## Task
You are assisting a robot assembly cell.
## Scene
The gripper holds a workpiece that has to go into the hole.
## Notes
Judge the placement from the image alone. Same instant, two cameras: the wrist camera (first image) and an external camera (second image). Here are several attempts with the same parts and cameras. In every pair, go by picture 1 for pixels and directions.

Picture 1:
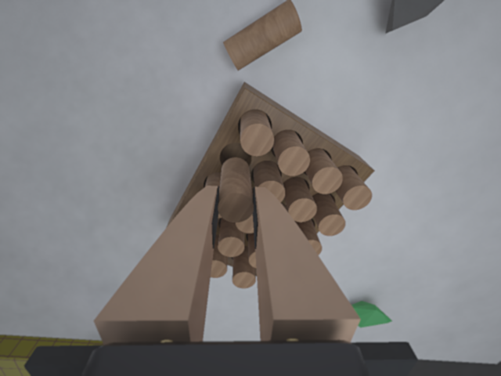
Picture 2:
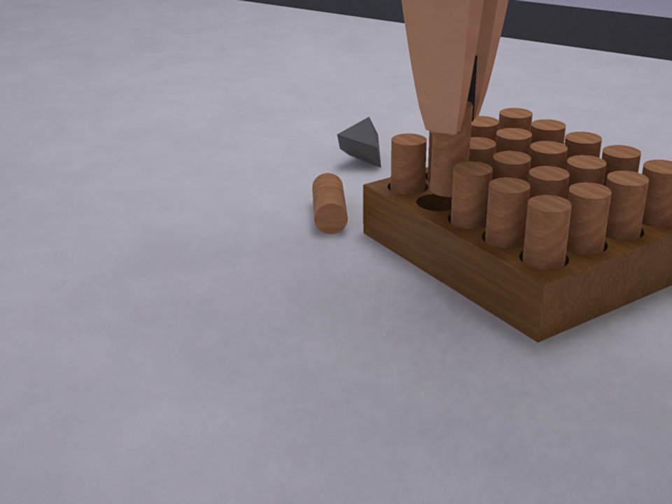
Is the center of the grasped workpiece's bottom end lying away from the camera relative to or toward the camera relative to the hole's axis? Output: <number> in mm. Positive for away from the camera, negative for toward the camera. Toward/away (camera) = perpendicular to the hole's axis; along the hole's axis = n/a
6.7
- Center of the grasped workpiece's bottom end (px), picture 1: [235, 170]
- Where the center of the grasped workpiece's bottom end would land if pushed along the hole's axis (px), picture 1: [235, 165]

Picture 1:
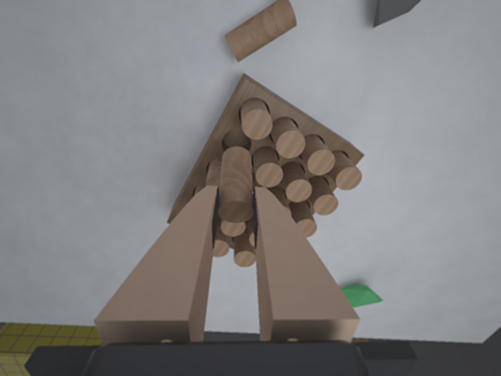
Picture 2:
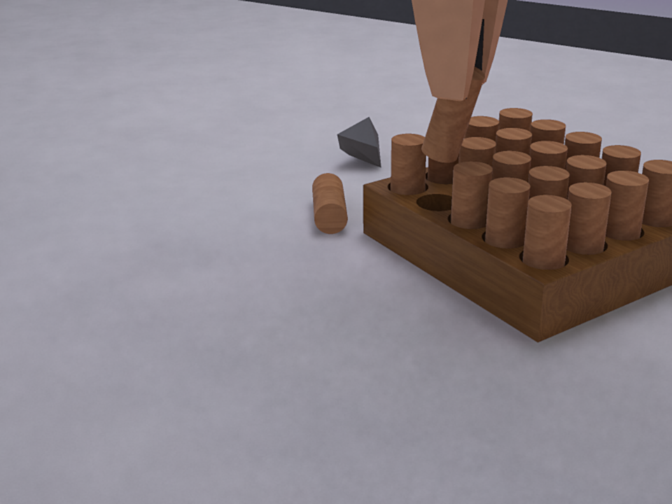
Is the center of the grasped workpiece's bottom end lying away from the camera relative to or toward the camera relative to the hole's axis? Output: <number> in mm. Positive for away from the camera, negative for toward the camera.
-0.2
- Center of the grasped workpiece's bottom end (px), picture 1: [236, 158]
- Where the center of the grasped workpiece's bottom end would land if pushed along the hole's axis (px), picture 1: [236, 143]

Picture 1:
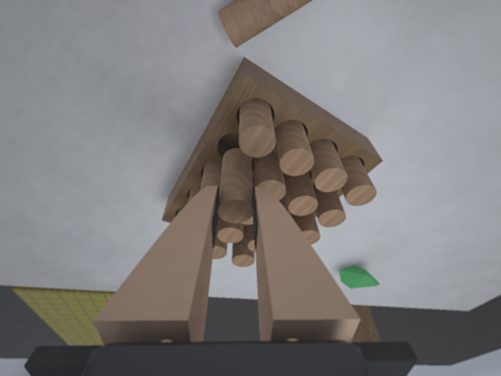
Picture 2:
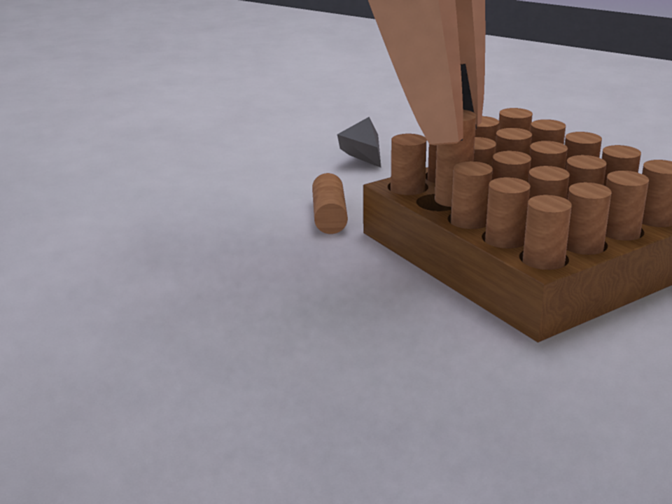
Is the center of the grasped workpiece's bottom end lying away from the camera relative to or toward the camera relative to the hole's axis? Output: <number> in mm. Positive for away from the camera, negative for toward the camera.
9.2
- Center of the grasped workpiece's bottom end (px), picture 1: [237, 160]
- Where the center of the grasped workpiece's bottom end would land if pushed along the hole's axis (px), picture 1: [237, 157]

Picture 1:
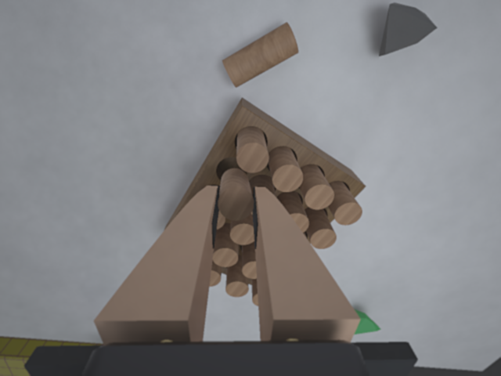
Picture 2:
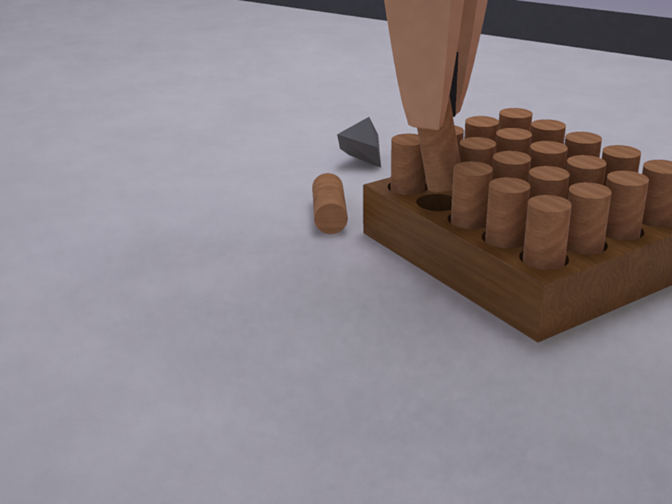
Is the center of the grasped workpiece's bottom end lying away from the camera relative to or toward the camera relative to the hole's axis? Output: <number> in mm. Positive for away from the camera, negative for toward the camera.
3.8
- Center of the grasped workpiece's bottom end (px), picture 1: [234, 181]
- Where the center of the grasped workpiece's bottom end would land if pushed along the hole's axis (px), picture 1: [235, 175]

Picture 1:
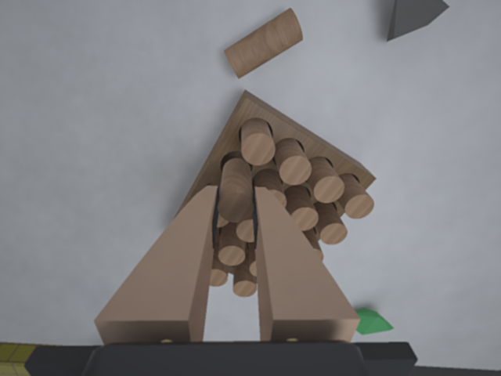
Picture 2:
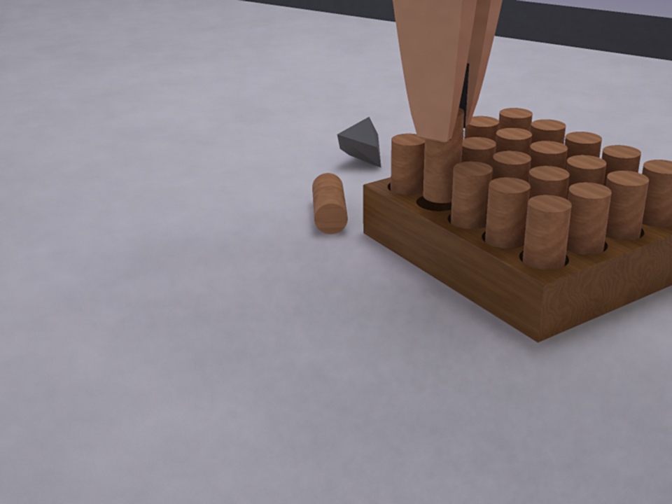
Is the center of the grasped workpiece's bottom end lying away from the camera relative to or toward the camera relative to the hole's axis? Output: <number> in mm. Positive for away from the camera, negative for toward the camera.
2.1
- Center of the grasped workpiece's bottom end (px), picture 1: [236, 171]
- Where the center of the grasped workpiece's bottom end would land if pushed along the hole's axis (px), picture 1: [236, 168]
